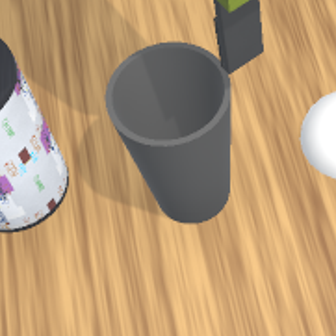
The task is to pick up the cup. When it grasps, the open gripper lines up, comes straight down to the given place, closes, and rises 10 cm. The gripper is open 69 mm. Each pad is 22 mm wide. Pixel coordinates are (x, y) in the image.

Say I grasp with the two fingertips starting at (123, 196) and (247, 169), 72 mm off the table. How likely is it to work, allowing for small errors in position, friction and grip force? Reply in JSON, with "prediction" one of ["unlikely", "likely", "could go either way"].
{"prediction": "unlikely"}
